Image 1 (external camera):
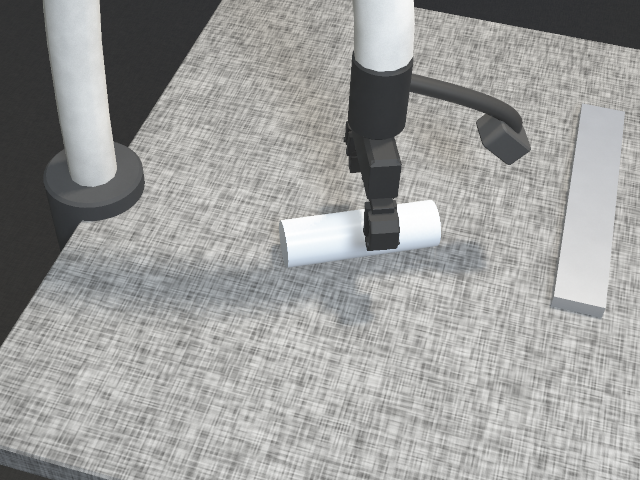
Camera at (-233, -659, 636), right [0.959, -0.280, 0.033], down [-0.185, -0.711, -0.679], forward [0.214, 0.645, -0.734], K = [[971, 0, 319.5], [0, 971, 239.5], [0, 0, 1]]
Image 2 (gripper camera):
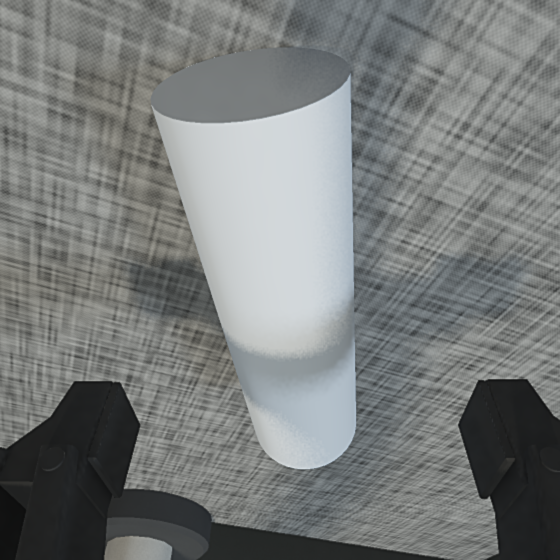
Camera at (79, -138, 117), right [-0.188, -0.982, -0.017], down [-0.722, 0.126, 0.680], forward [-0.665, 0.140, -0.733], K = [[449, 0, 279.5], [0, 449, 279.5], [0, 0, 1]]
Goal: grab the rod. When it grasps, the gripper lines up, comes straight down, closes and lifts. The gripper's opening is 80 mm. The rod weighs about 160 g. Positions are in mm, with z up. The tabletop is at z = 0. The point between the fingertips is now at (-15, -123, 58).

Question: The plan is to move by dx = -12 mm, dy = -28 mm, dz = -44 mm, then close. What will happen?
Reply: A finger hits the rod on the way in.
